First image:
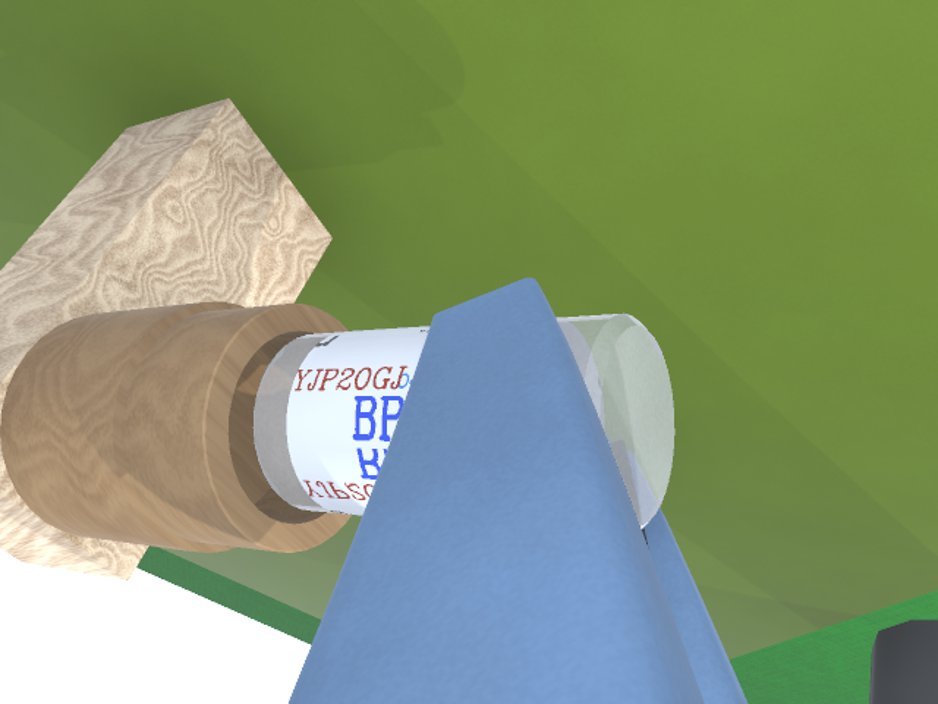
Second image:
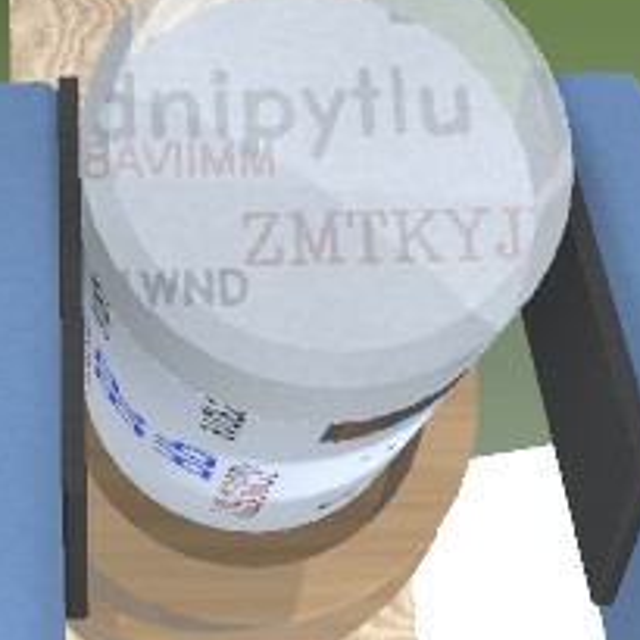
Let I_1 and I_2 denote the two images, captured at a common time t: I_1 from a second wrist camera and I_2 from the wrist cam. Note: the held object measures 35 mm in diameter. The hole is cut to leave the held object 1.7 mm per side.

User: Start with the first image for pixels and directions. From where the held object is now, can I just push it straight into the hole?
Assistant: Yes. It's lined up and straight, so guide it straight in.
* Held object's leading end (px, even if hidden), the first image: [312, 421]
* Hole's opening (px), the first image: [303, 426]
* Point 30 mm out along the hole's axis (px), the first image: [424, 428]
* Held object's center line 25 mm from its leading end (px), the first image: [412, 422]
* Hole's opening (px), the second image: [245, 380]
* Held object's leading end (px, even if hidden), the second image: [247, 364]
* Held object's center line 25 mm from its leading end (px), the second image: [270, 301]
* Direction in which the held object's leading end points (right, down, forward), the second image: [-0.03, 0.39, 0.92]
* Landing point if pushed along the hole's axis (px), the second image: [246, 368]
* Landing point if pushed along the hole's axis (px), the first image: [306, 421]

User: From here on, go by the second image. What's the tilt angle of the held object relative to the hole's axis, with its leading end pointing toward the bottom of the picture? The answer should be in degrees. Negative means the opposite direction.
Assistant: 0
